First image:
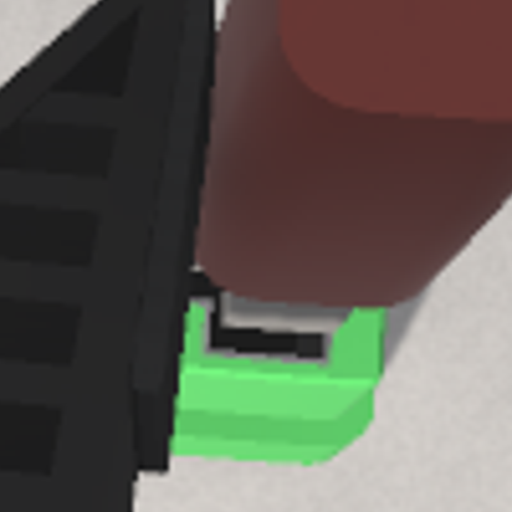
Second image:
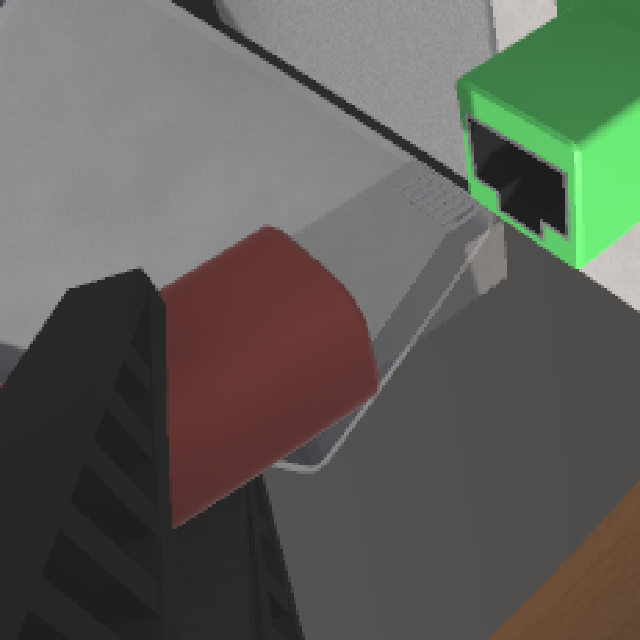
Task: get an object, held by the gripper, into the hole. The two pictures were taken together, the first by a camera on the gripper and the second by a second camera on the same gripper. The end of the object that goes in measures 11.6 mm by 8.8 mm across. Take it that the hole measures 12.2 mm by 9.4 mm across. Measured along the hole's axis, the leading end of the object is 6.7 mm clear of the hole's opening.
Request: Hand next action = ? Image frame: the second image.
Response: It's lined up and straight, so push it straight in.
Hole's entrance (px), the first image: [271, 265]
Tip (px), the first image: [282, 241]
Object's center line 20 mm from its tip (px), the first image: [332, 152]
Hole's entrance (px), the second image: [517, 175]
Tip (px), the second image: [461, 215]
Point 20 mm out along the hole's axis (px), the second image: [341, 295]
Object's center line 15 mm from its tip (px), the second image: [324, 307]
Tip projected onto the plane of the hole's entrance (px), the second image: [517, 176]
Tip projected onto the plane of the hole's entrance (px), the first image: [269, 264]
